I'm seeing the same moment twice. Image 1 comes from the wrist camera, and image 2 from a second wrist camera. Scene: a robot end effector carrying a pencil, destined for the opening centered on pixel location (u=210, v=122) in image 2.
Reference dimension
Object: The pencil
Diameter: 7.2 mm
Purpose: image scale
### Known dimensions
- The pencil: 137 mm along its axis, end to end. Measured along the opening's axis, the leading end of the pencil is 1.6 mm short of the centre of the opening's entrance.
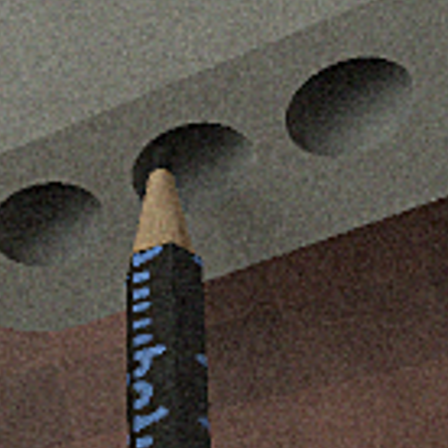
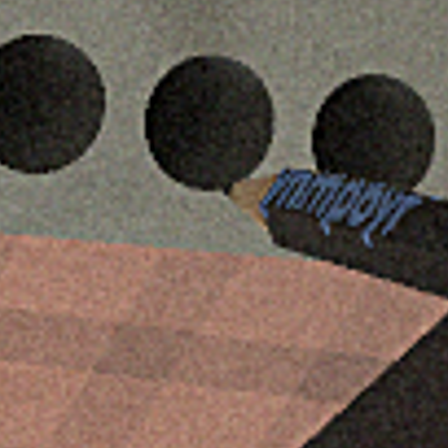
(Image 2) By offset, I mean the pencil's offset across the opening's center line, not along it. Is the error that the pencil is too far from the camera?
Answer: Yes
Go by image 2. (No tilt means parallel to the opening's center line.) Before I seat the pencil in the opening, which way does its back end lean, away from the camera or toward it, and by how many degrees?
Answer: Away from the camera, by 5 degrees.
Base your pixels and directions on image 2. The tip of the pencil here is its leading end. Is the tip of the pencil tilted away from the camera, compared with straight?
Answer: No
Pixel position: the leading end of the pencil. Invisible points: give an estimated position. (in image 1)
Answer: (159, 148)
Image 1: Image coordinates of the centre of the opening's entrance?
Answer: (192, 169)
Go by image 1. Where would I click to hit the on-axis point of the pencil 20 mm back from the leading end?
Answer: (164, 304)
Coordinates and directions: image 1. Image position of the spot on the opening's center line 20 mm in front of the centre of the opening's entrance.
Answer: (216, 318)
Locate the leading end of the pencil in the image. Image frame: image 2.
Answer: (224, 188)
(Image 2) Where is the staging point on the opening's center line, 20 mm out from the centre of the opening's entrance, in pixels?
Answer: (287, 136)
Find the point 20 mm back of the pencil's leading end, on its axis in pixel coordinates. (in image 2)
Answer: (322, 214)
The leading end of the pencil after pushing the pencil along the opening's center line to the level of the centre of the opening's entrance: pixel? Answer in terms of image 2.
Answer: (219, 187)
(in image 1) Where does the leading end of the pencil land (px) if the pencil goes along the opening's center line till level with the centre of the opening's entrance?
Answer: (158, 137)
